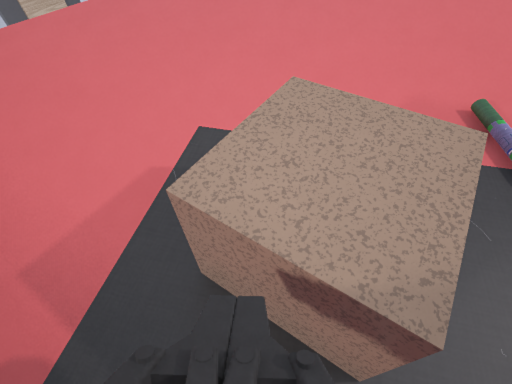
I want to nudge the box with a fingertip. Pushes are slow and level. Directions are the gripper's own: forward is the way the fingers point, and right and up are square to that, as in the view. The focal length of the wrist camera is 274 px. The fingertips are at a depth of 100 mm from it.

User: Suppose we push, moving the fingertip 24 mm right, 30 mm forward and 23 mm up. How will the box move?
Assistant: It slides along with almost no turn.

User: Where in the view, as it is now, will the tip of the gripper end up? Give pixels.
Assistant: (296, 231)

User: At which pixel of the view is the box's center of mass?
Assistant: (323, 213)

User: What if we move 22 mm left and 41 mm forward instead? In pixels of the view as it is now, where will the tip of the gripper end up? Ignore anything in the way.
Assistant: (203, 262)

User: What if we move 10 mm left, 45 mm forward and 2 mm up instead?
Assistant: (227, 256)

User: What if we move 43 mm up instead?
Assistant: (235, 204)
